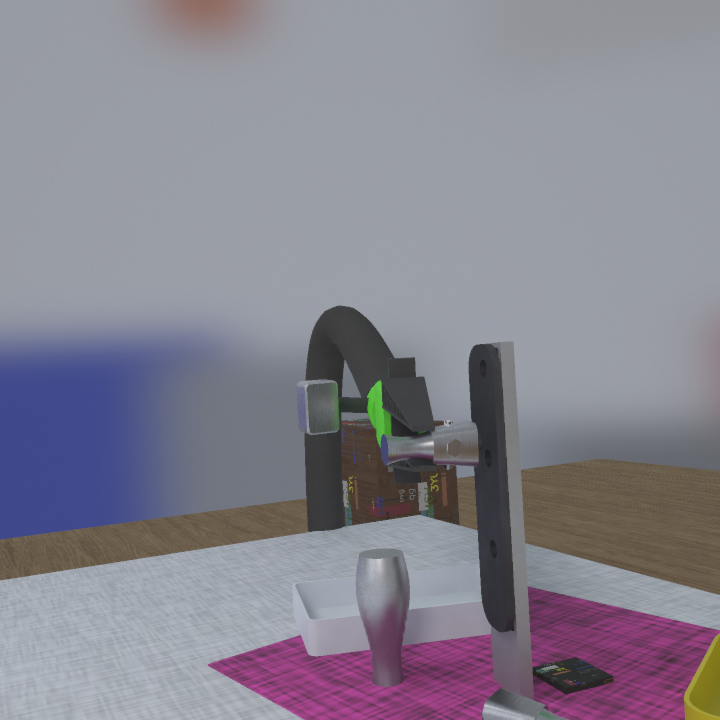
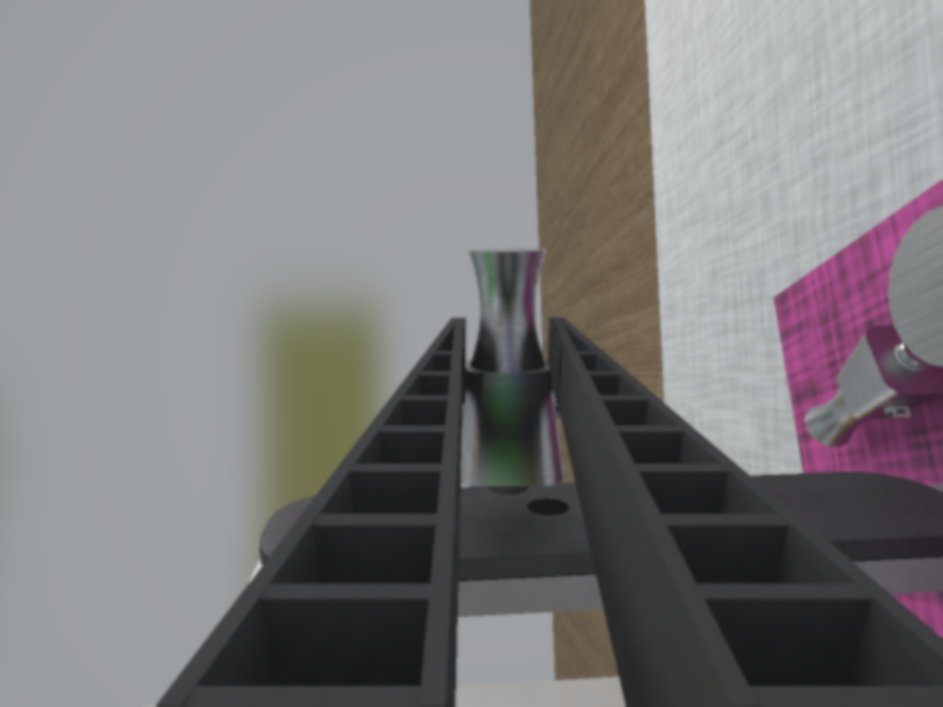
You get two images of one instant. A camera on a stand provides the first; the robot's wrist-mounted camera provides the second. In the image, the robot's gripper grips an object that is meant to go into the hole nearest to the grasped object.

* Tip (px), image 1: (478, 442)
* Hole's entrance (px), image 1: (488, 458)
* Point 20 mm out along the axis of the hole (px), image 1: (458, 461)
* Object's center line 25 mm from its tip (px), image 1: (440, 445)
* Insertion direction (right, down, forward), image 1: [0.97, -0.05, 0.22]
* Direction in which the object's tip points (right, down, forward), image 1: [0.97, -0.05, 0.22]
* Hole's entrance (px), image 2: (548, 506)
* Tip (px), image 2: (508, 487)
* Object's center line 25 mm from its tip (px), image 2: (507, 393)
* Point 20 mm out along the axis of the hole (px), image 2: (548, 433)
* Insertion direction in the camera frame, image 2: [0.01, 0.98, 0.19]
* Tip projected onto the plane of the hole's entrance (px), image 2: (508, 507)
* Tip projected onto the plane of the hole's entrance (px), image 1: (487, 441)

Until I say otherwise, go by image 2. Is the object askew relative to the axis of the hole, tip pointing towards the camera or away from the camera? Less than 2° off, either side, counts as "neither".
neither

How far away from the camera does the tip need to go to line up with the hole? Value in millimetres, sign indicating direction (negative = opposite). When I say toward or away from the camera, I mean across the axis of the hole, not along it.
1.4
